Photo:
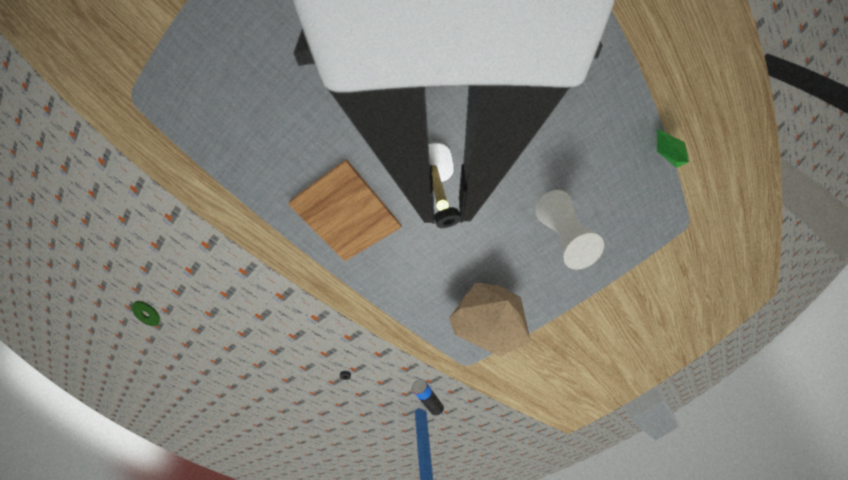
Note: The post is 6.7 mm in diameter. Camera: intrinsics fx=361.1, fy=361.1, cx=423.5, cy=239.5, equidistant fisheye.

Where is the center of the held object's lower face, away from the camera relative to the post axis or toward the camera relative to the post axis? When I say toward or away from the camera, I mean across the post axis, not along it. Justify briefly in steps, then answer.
Leading end at x=446, y=213, post at x=442, y=205
Gap along the axis ≈ 21.4 mm
Pushed straight on, it lands at x=441, y=194
Its miss has a component of 11.0 px toward the camera
Scale that way ≈ 1.45 px/mm
Offset = 11.0 / 1.45 = 7.6 mm
=> Toward
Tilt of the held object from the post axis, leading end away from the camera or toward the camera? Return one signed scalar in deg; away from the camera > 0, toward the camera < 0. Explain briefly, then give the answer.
Leading end at x=446, y=213
10 mm back along its center line: x=451, y=229
If it were straight, that would be at x=448, y=223
The difference has a component of 8.3 px away from the camera
At about 1.57 px/mm, that's 8.3 / 1.57 = 5.3 mm
Its back end leans asin(5.3 / 10) = 32° that way, so its leading end points toward the camera
=> -32
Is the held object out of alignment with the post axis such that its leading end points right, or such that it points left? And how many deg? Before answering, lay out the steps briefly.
Leading end at x=446, y=213
10 mm back along its center line: x=451, y=229
If it were straight, that would be at x=448, y=223
The difference has a component of 1.2 px right
At about 1.91 px/mm, that's 1.2 / 1.91 = 0.6 mm
Its back end leans asin(0.6 / 10) = 3° that way, so its leading end points left
=> Left, 3°
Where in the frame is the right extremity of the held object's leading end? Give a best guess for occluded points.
x=458, y=209
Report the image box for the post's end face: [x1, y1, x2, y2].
[437, 200, 448, 210]
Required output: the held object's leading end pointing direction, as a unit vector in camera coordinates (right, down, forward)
[-0.25, -0.89, 0.38]
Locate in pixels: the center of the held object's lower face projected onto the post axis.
x=447, y=225
